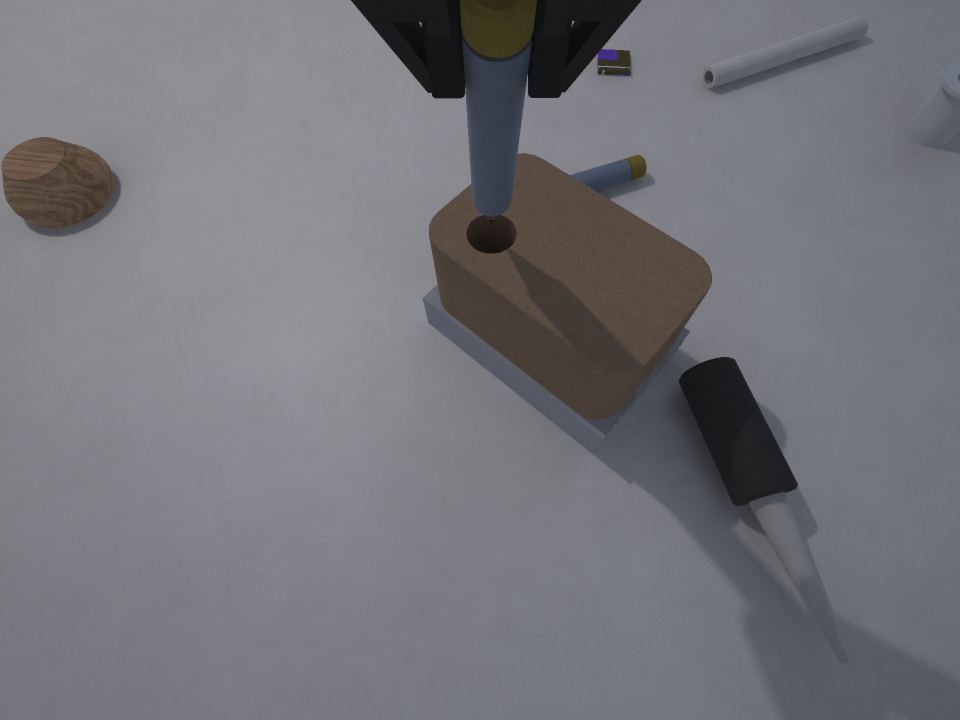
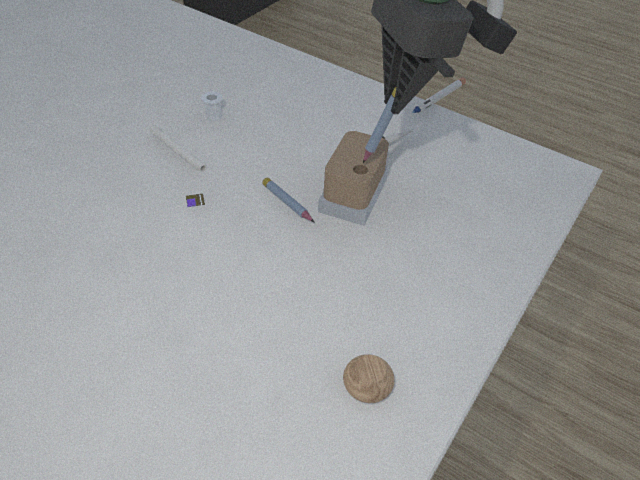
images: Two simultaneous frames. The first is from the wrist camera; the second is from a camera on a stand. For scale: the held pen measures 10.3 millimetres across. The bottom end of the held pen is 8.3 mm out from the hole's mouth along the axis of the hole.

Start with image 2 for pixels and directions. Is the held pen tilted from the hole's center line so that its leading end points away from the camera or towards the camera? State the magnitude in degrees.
11° towards

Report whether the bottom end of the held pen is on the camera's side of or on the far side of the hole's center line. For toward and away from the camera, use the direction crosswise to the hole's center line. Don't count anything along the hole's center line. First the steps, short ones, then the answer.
Image 2: leading end at [363, 163], hole at [360, 169]
Image 1: leading end at [491, 220], hole at [491, 233]
Let g be the gap along the axis, d the offset away from image 2's camera, and s the offset to the right in image 2
s ≈ 1.8 mm
In image 2 it looks 7.0 mm out along the axis: 0.77 g + 0.64 d = 7.0
In image 1 it looks -0.1 mm across the axis (right is positive): 0.89 d - 0.47 s = -0.1
Solving: g = 8.4 mm, d = 0.8 mm
=> far side

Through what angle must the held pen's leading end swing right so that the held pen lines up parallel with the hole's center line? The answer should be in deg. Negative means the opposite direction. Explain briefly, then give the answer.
Leading end at [363, 163]
50 mm back along its center line: [384, 121]
If it were straight, that would be at [368, 122]
The difference has a component of 16.0 px right
At about 1.04 px/mm, that's 16.0 / 1.04 = 15.4 mm
Its rear end leans asin(15.4 / 50) = 18° that way, so its leading end points left
=> 18
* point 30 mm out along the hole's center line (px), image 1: [490, 156]
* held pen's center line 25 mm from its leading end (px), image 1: [492, 183]
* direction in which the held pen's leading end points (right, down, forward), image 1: [-0.01, 0.10, 1.00]
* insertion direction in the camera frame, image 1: [0.01, 0.44, 0.90]
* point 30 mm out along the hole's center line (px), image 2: [363, 146]
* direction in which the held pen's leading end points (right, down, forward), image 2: [-0.36, 0.73, 0.58]
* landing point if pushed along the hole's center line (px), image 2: [362, 169]
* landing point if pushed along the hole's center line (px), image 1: [491, 238]
